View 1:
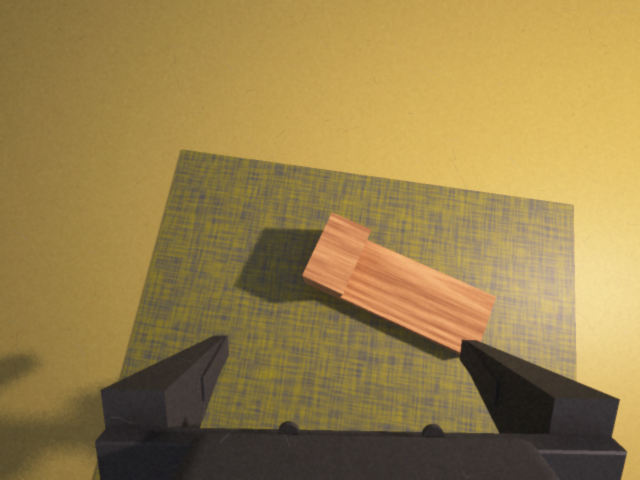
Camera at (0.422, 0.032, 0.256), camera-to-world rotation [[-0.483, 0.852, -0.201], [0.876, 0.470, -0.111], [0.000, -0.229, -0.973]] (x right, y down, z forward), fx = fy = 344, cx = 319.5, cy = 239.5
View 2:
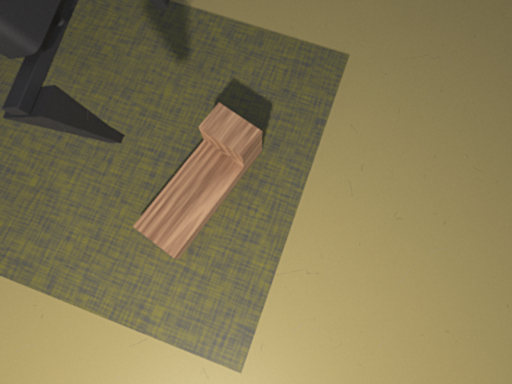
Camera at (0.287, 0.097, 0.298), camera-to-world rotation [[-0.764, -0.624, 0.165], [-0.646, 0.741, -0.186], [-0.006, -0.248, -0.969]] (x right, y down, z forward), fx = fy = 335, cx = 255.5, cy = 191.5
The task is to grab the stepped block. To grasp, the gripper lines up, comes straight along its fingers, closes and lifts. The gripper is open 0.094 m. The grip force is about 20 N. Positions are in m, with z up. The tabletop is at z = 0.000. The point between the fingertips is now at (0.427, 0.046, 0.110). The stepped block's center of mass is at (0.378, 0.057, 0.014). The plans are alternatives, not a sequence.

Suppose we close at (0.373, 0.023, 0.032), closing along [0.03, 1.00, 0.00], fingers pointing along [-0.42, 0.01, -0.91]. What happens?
It's held firmly, and lifts cleanly.

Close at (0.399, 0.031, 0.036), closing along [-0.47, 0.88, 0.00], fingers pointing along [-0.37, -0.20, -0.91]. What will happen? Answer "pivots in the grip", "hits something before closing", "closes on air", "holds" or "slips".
slips

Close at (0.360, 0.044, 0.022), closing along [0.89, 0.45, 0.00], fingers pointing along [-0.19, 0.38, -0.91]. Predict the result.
It slips out as the fingers close.

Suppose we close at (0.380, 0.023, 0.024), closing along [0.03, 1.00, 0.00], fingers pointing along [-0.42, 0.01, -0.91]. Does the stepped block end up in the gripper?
Yes

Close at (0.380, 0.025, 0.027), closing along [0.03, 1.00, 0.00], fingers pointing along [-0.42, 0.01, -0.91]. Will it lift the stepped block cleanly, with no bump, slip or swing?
Yes.

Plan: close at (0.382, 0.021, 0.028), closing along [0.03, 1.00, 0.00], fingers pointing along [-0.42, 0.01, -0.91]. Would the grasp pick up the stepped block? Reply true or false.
true

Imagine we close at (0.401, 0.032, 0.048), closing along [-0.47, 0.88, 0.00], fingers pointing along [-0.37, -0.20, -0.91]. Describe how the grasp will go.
The fingers miss it, and close on air.

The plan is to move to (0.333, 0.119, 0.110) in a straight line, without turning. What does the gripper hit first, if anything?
Nothing

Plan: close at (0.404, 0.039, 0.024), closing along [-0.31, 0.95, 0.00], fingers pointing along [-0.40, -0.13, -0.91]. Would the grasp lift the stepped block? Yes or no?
No

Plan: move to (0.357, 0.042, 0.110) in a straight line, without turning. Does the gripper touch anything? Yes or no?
No

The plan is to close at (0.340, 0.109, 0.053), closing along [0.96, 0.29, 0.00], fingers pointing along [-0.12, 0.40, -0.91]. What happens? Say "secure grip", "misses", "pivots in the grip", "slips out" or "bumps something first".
misses

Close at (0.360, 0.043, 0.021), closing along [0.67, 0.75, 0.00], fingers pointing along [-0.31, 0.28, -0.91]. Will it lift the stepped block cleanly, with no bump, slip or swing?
No.

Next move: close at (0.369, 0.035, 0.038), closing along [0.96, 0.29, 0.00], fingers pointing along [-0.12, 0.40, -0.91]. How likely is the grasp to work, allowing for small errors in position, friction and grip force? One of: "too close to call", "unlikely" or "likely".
too close to call
